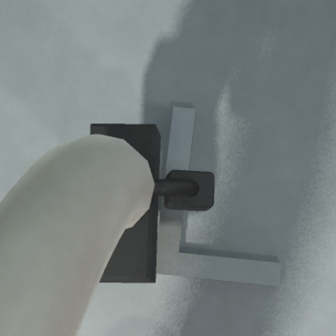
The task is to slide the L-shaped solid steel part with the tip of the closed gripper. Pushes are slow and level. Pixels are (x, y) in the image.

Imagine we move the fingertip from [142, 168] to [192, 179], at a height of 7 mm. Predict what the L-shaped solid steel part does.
It slides, and turns clockwise by about 20° (seen from above).
